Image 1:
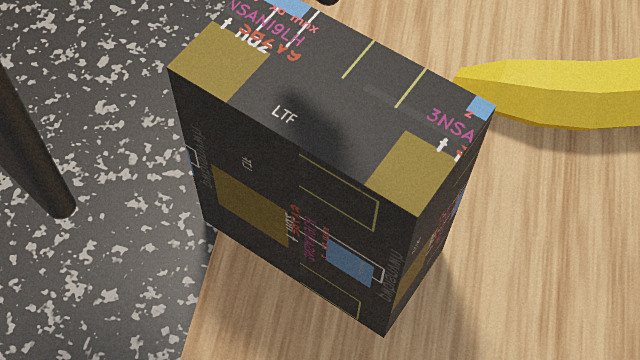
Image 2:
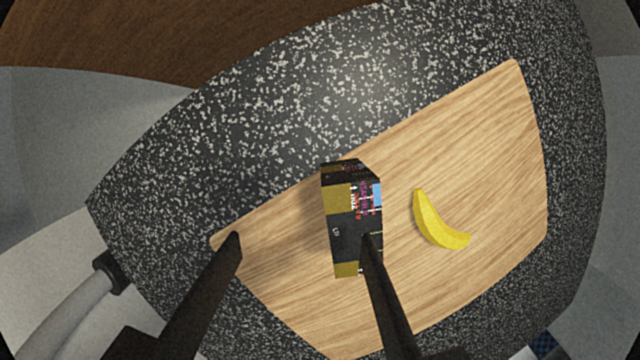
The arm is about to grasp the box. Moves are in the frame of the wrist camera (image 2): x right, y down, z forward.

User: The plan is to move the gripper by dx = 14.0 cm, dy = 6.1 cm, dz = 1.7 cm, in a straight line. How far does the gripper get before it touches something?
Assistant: All the way

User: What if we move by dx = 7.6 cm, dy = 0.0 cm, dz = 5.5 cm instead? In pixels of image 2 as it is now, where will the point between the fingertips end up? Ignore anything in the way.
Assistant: (398, 225)

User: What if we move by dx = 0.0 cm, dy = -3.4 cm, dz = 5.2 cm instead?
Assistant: (305, 184)

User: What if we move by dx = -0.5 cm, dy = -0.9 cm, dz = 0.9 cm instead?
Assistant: (291, 228)

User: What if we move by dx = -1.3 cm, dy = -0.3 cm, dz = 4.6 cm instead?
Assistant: (287, 225)

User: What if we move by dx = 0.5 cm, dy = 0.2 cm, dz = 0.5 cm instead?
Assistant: (308, 248)

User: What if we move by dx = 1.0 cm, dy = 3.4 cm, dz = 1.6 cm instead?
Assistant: (318, 289)

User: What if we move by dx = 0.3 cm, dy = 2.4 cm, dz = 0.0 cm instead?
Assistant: (305, 286)

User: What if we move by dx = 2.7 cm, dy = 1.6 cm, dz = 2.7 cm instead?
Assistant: (344, 257)
